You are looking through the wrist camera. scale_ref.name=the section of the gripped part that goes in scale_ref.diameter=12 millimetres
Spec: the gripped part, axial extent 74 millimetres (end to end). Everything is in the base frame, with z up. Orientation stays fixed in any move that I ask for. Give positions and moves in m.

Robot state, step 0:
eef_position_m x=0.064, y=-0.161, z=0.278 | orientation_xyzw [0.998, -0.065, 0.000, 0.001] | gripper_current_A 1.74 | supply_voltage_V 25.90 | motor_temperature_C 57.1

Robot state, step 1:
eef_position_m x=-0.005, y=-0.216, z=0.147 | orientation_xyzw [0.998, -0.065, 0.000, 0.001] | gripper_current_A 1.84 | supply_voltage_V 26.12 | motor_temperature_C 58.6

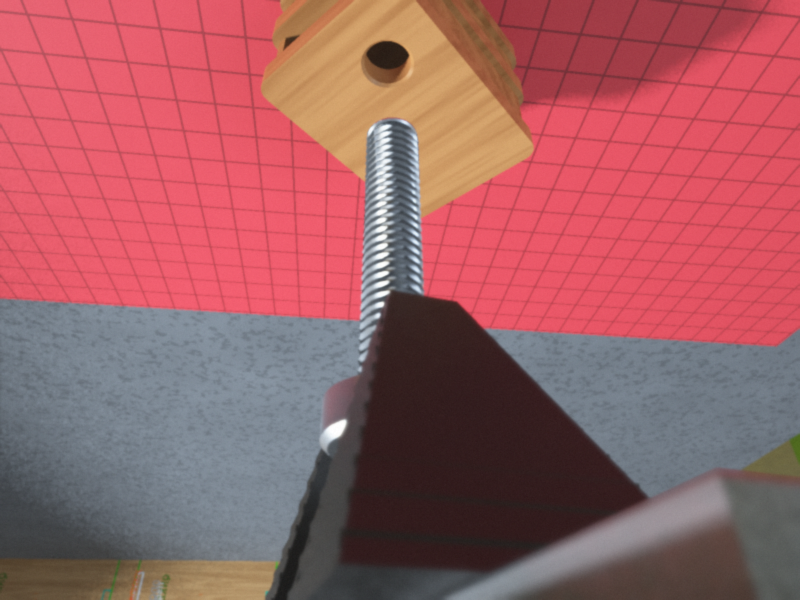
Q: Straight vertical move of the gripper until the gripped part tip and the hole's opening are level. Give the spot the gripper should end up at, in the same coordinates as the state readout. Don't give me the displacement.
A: x=-0.005, y=-0.216, z=0.110
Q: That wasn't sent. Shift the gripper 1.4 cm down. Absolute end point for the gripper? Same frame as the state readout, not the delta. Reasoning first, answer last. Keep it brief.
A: Now at x=-0.005, y=-0.216, z=0.147
Move by x=0.000, y=0.000, z=-0.014
x: -0.005 + 0.000 = -0.005
y: -0.216 + 0.000 = -0.216
z: 0.147 - 0.014 = 0.133
=> x=-0.005, y=-0.216, z=0.133
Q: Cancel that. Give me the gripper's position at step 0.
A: x=0.064, y=-0.161, z=0.278
